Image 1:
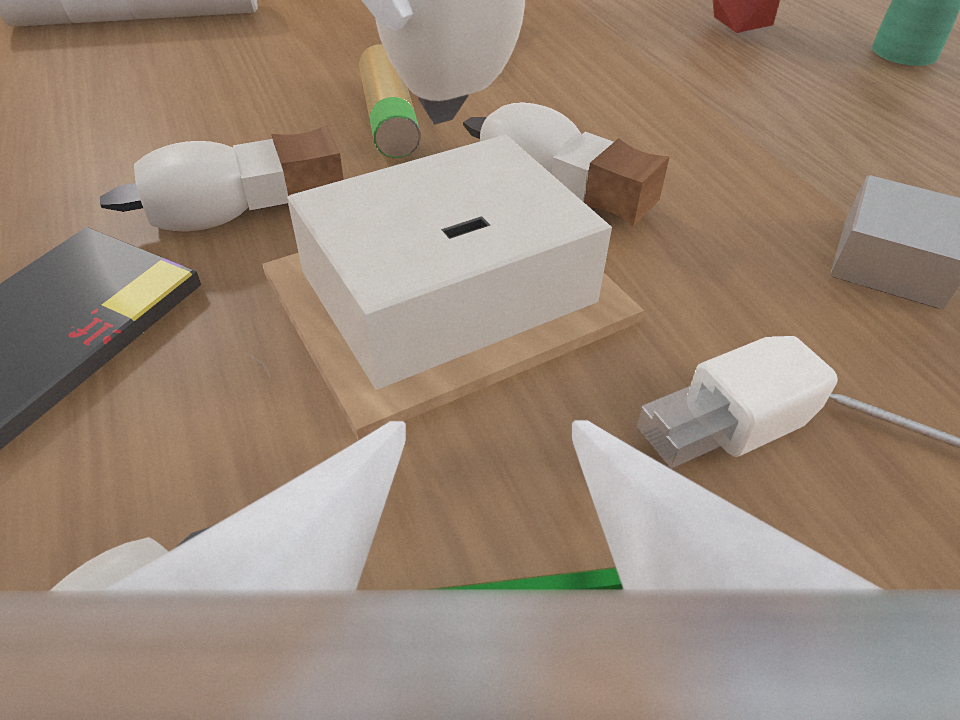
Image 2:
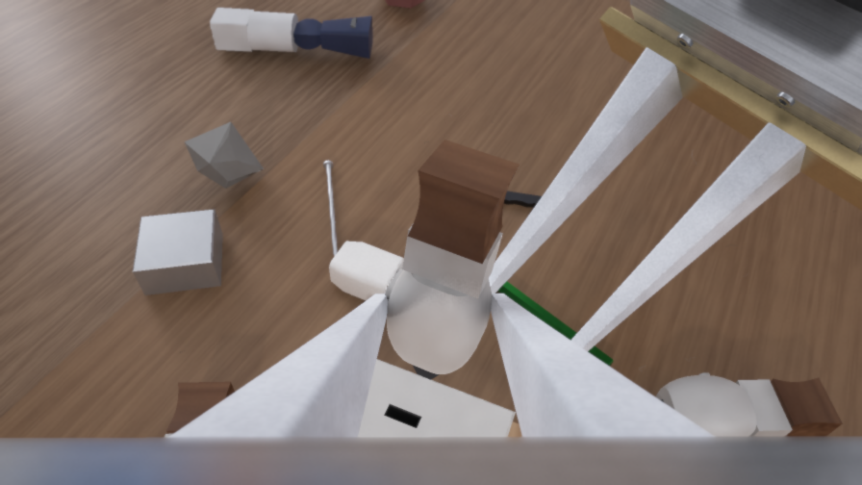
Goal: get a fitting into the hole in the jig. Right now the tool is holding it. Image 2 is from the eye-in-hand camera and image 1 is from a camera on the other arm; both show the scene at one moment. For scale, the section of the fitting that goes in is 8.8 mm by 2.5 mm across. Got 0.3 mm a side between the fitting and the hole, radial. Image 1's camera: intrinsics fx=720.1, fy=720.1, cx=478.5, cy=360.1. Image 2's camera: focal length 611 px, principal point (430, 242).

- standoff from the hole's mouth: 26.5 mm
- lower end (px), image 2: (424, 375)
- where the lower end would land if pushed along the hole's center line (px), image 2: (421, 421)
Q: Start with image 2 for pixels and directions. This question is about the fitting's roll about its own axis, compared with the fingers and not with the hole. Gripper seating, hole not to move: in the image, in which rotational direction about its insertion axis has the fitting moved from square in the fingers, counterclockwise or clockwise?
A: Clockwise
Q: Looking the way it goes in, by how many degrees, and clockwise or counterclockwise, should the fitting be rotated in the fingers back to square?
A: It should be rotated 21.7° counterclockwise back to square.
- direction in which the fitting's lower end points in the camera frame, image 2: [-0.15, 0.77, 0.62]
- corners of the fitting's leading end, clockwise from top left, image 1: (431, 121), (450, 116), (452, 119), (434, 124)
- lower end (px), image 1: (442, 120)
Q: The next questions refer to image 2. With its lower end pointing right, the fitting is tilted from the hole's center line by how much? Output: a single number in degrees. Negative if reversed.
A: -5.6
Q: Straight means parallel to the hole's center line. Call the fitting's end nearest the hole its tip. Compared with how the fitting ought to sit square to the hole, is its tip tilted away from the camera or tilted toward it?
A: Toward it
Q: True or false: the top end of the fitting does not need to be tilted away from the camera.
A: True
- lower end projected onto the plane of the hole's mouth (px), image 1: (444, 236)
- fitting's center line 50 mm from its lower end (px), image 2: (459, 218)
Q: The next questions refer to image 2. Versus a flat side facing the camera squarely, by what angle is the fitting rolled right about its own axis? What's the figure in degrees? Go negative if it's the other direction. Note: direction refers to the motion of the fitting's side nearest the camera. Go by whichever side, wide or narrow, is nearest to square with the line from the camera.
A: -12.7
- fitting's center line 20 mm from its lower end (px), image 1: (447, 20)
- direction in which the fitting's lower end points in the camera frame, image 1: [-0.09, 0.53, 0.84]
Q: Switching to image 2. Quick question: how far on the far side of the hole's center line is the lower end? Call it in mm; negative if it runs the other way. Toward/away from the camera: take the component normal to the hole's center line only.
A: -1.3
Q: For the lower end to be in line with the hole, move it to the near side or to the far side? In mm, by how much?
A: far side, 1.3 mm
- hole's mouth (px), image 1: (465, 227)
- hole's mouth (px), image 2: (402, 416)
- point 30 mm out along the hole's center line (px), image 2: (404, 363)
